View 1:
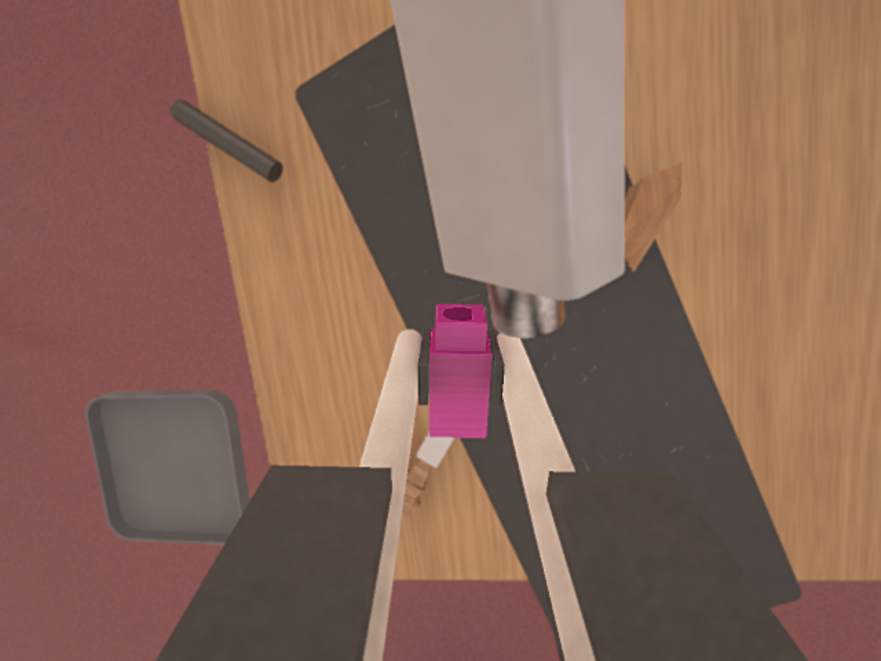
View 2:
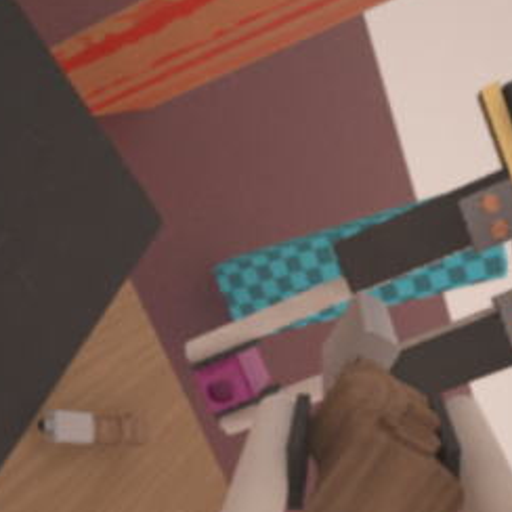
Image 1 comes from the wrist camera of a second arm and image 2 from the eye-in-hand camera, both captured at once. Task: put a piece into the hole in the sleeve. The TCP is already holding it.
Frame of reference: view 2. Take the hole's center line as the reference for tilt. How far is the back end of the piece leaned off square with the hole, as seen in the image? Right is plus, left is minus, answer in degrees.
6°
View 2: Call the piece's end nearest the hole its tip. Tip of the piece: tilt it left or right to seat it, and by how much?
Right by 6°
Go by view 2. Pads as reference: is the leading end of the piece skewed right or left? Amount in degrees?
3° left
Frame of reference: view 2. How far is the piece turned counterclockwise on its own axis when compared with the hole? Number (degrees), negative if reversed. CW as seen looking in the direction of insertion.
36
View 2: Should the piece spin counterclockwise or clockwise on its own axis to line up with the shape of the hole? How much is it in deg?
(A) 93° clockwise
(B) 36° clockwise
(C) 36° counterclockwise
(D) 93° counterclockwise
B
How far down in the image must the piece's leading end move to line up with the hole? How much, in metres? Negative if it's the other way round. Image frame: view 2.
0.0263
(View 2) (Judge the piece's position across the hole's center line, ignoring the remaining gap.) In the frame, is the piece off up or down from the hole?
up
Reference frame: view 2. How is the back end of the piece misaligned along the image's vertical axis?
Tilted down
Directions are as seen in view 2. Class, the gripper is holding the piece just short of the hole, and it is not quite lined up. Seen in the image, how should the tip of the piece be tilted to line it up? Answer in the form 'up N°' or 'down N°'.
down 10°
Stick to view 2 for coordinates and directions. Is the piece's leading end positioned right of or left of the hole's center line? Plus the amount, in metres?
0.0447 m right
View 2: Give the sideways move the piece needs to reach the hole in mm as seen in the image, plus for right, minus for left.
-44.7 mm
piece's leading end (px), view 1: [528, 321]
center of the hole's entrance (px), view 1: [460, 313]
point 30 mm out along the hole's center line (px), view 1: [464, 191]
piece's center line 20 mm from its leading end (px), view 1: [509, 148]
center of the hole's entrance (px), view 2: [220, 389]
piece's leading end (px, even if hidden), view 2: [352, 321]
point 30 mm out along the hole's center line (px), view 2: [192, 416]
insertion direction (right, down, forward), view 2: [0.08, -0.23, 0.97]
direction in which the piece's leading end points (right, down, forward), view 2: [-0.02, -0.41, 0.91]
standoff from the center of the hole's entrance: 0.0203 m
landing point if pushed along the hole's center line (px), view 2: [355, 312]
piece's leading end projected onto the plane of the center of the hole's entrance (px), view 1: [514, 449]
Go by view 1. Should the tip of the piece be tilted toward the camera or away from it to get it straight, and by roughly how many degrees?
Toward the camera, 2°
